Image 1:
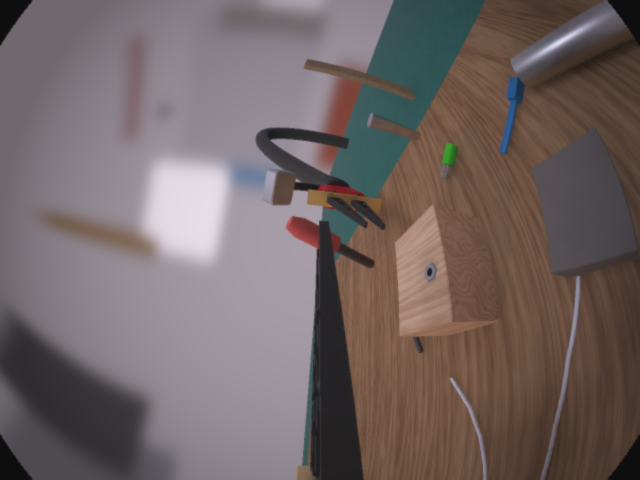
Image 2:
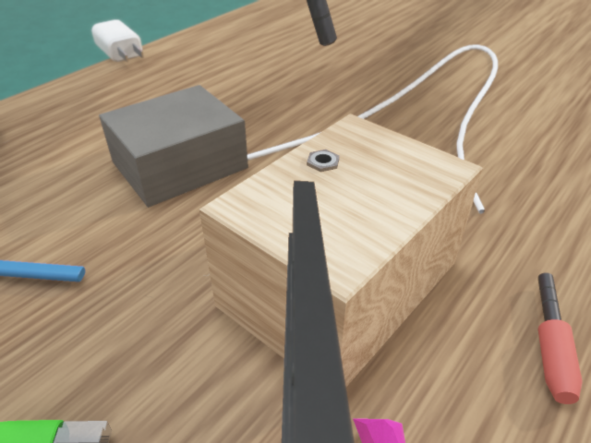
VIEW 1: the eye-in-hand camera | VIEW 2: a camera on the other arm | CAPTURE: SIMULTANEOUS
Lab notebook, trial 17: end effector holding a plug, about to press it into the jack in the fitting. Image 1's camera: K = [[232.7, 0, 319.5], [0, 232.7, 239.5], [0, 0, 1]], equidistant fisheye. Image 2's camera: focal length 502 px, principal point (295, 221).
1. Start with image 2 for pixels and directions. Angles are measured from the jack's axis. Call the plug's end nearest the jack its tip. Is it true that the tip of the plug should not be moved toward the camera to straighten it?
Yes

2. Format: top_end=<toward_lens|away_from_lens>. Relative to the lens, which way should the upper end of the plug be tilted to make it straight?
top_end=toward_lens

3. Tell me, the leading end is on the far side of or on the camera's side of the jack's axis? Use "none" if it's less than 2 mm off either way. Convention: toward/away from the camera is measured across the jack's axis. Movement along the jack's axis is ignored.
none

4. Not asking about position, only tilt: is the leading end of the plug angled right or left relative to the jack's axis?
Right

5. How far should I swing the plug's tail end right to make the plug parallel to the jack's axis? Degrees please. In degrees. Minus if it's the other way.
19
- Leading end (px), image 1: (372, 264)
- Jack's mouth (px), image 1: (429, 272)
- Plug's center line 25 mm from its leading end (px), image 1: (341, 249)
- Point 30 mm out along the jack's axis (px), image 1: (394, 267)
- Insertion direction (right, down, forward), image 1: [0.97, 0.17, 0.15]
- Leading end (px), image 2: (329, 43)
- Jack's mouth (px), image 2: (323, 158)
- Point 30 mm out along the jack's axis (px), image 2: (326, 90)
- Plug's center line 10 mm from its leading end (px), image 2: (320, 14)
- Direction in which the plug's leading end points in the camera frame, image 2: [0.32, 0.78, 0.54]
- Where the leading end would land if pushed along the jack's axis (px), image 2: (324, 157)
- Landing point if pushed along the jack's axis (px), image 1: (430, 273)

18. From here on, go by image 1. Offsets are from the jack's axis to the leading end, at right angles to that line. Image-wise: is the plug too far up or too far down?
Too far down

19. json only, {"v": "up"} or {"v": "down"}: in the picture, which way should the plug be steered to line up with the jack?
{"v": "up"}

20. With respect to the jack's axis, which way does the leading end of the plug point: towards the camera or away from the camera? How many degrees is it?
13 deg away

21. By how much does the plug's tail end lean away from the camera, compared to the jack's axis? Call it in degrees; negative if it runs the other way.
-13
